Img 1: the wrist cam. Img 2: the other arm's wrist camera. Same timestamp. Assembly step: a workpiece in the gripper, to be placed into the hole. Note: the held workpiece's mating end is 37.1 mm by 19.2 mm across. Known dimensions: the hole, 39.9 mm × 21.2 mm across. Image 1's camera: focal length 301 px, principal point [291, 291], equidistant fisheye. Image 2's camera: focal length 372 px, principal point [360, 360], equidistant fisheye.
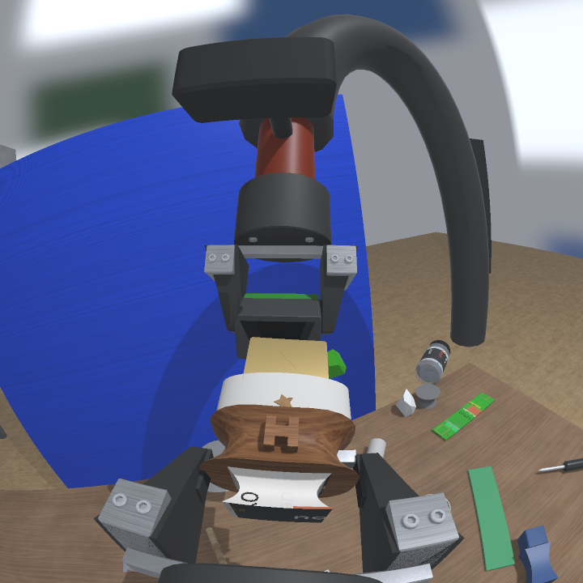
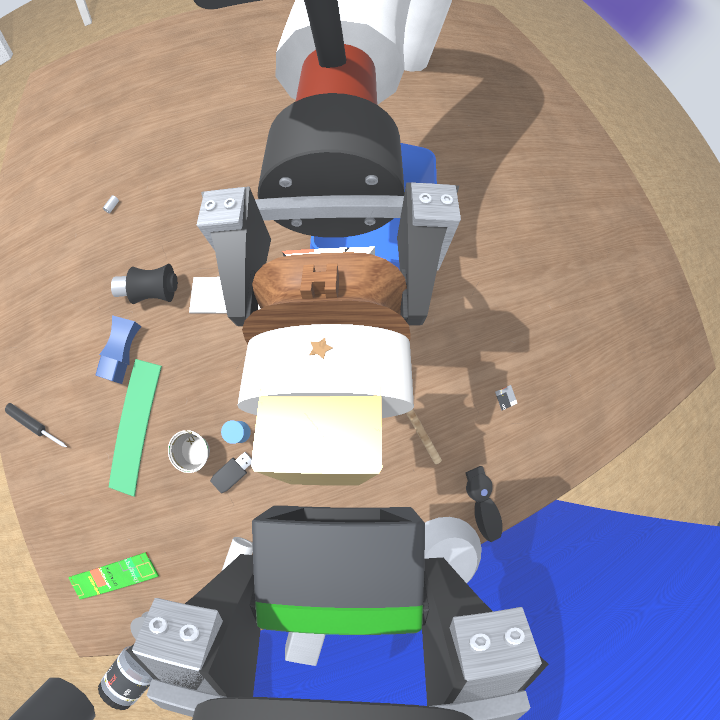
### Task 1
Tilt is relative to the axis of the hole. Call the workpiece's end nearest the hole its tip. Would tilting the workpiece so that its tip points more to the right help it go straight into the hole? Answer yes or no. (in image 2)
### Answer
yes
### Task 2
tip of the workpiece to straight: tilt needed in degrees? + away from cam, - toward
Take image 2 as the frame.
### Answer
+16°
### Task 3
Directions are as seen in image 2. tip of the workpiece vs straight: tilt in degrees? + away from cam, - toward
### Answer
-16°
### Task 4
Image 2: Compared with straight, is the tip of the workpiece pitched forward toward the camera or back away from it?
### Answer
The tip is pitched forward toward the camera.
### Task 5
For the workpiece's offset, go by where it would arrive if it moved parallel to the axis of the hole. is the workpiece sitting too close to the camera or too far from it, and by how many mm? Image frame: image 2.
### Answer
too far from the camera, 1.8 mm
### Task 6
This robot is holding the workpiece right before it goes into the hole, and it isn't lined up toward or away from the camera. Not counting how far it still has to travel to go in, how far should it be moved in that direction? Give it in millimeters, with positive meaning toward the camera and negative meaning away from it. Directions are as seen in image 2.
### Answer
+1.8 mm
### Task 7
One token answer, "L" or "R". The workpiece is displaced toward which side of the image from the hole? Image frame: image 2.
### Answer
L
